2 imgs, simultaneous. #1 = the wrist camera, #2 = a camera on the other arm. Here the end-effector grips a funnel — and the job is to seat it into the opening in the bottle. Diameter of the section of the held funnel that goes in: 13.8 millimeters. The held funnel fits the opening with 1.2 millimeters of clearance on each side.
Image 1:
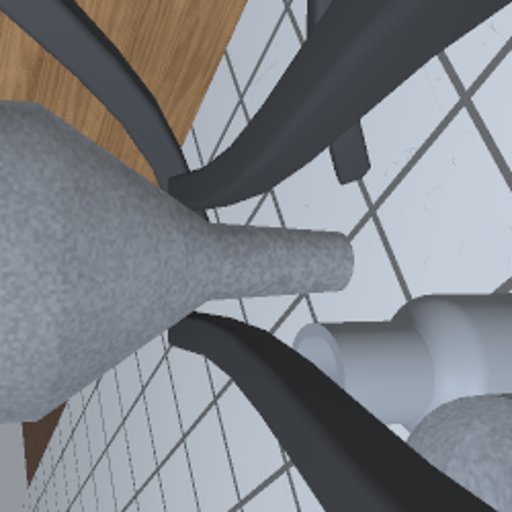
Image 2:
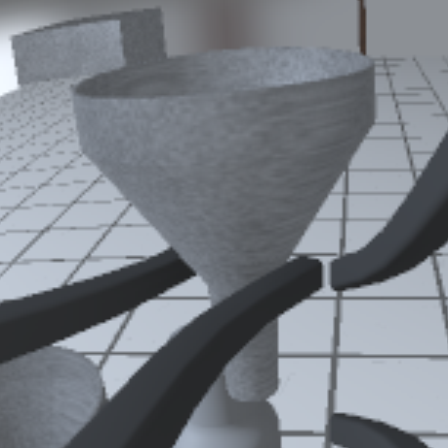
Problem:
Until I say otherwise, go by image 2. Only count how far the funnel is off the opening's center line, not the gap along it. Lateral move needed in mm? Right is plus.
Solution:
-8.9 mm
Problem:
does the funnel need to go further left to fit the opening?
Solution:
yes
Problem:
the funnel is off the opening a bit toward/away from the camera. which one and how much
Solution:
toward, 22.3 mm
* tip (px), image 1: (336, 261)
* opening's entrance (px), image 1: (315, 375)
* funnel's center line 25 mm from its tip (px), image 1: (212, 261)
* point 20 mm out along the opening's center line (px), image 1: (221, 379)
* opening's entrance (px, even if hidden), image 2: (208, 339)
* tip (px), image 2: (253, 386)
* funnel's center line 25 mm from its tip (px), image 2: (242, 283)
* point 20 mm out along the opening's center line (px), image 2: (198, 266)
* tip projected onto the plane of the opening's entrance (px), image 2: (253, 388)
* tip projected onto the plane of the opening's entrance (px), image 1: (339, 261)
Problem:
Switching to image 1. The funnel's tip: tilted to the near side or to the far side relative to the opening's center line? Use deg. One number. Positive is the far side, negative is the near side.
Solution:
0
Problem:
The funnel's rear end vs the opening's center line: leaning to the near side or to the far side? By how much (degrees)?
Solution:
0°
